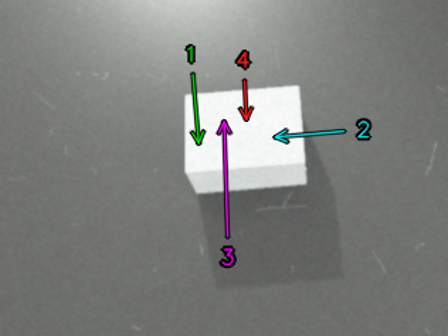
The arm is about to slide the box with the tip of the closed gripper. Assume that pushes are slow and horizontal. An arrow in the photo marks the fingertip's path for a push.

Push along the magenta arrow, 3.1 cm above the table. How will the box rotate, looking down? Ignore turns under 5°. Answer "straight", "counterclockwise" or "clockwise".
clockwise

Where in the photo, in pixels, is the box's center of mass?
(247, 140)

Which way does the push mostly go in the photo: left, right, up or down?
up

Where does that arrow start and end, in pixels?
From (227, 237) to (224, 121)
